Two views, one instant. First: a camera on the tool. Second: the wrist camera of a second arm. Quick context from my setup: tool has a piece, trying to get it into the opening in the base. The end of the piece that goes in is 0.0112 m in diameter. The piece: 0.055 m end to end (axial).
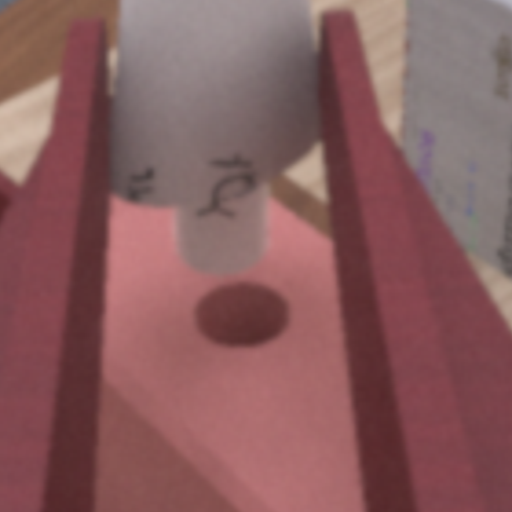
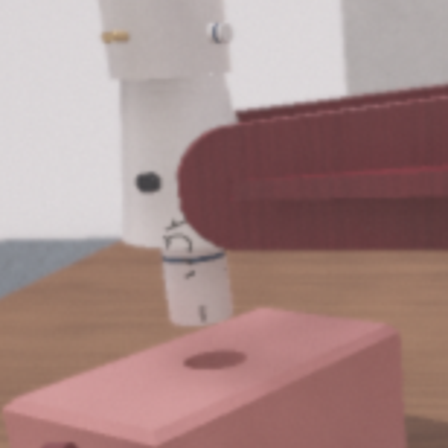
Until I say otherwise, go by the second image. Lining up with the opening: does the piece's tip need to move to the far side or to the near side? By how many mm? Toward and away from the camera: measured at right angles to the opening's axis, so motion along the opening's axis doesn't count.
2.5 mm to the far side

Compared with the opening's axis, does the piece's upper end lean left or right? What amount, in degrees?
0 deg
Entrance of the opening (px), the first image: (242, 314)
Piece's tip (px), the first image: (221, 246)
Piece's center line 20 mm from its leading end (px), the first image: (218, 105)
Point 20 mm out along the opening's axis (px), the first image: (239, 179)
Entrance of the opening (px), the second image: (215, 360)
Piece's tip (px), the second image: (202, 317)
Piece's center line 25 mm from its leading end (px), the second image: (184, 176)
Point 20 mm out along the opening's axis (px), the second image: (202, 253)
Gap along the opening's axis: 8.9 mm
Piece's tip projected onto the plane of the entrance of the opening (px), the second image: (207, 364)
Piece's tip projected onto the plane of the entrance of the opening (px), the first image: (223, 304)

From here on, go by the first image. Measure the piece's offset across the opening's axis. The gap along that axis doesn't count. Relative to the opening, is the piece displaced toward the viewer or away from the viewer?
Away from the viewer
